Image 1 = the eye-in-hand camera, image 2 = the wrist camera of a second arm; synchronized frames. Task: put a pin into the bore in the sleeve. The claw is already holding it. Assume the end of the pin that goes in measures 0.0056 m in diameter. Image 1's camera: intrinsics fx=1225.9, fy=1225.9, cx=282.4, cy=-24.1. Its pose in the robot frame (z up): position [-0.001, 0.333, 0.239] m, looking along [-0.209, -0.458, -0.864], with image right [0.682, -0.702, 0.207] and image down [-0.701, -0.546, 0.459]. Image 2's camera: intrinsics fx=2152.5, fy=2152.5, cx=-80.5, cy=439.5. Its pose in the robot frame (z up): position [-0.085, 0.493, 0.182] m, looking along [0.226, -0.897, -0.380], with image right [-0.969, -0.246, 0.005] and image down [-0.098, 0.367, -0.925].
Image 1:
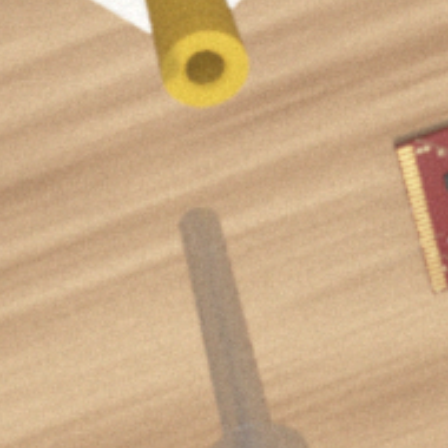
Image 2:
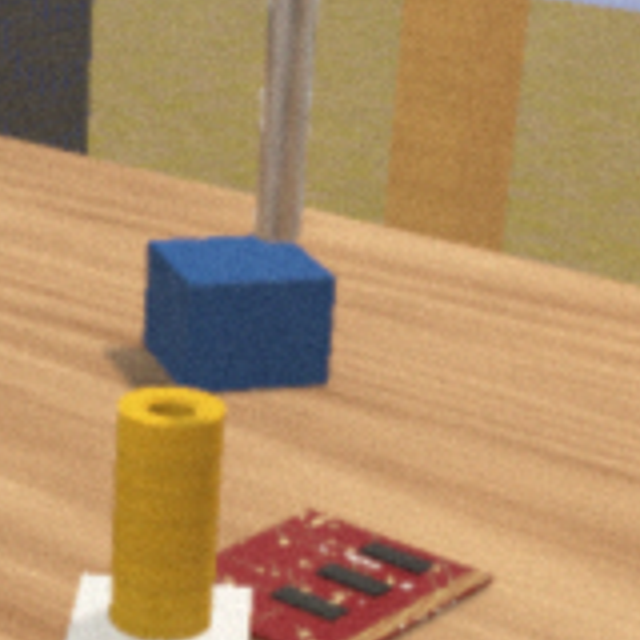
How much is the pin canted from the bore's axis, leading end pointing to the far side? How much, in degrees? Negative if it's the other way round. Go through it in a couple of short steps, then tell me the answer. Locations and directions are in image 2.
If it were straight, the pin would be seen about 73° from end-on
It's seen about 73° from end-on
Its rear end leans 73 - 73 = 0°
Answer: 0

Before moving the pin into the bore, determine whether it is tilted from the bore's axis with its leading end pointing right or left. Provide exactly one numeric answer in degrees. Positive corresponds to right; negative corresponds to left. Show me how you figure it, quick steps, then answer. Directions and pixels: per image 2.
Leading end at (277, 236)
20 mm back along its center line: (289, 68)
If it were straight, that would be at (289, 68)
The difference has a component of 0.0 px right
At about 8.85 px/mm, that's 0.0 / 8.85 = 0.0 mm
Its rear end leans asin(0.0 / 20) = 0° that way
Answer: 0

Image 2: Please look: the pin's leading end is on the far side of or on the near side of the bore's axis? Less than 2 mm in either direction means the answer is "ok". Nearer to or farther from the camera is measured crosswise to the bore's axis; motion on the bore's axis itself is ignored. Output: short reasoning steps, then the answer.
Image 2: leading end at (277, 236), bore at (171, 406)
Image 1: leading end at (199, 222), bore at (205, 69)
Let g be the gap along the axis, d the offset away from image 2's camera, and s the offset to the right in image 2
s ≈ 11.3 mm
In image 2 it looks 20.7 mm out along the axis: 0.93 g + 0.36 d - 0.01 s = 20.7
In image 1 it looks -6.6 mm across the axis (right is positive): 0.64 d - 0.77 s = -6.6
Solving: g = 21.1 mm, d = 3.3 mm
Answer: far side

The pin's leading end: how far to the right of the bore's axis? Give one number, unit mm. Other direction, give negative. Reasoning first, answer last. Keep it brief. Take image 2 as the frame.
Leading end at (277, 236), bore at (171, 406)
Gap along the axis ≈ 21.0 mm
Pushed straight in, it lands at (265, 402)
Its miss has a component of 93.6 px right
Scale that way ≈ 8.32 px/mm
Offset = 93.6 / 8.32 = 11.2 mm
Answer: 11.2

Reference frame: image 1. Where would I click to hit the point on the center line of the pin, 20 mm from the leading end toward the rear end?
(223, 326)

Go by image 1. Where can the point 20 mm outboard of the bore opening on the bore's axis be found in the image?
(228, 148)

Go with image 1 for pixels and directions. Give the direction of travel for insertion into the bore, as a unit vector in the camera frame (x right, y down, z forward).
[-0.21, -0.46, 0.86]

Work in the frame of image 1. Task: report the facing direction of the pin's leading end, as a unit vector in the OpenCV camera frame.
[-0.21, -0.46, 0.86]

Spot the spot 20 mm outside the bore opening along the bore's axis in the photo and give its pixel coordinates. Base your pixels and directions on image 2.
(179, 247)

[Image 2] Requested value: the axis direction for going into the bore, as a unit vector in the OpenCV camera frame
[0.00, 0.92, 0.38]

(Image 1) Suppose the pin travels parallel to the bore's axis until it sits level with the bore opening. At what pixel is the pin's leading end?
(178, 134)
